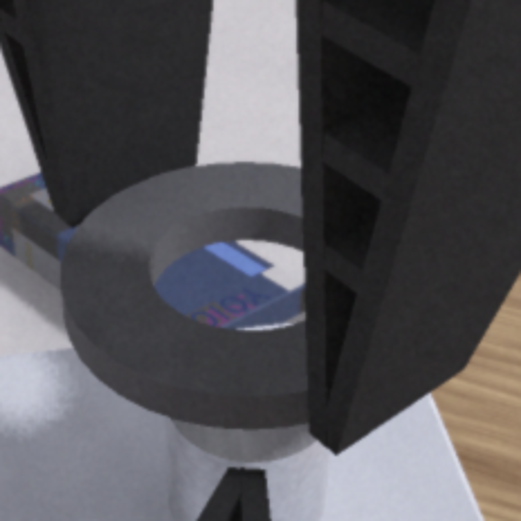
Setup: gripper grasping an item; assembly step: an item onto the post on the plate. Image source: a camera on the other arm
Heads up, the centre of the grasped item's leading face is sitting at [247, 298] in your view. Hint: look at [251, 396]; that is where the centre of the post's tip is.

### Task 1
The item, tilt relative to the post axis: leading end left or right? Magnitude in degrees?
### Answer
Right, 1 deg
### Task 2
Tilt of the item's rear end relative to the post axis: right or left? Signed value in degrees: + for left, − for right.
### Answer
1
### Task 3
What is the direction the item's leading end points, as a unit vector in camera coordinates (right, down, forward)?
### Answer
[-0.02, 0.81, 0.59]
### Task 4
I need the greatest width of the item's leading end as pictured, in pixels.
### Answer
366 px
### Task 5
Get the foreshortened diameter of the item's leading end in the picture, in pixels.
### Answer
235 px
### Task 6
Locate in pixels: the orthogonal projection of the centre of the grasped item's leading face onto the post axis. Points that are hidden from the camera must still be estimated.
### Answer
[253, 335]
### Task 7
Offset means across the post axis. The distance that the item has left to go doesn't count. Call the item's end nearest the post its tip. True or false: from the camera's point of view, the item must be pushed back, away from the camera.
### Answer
False
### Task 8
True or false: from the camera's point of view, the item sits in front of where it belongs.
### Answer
False
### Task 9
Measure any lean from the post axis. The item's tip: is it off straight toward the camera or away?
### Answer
Toward, by 2°.
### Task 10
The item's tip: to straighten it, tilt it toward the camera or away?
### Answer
Away, by 2°.
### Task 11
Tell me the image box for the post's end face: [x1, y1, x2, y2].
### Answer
[166, 337, 335, 462]
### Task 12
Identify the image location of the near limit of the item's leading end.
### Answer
[241, 431]
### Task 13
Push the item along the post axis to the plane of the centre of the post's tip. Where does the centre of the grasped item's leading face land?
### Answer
[245, 360]
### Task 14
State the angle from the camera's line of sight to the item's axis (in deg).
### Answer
50 deg
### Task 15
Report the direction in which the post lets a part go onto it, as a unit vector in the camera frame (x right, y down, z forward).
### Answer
[-0.04, 0.78, 0.62]
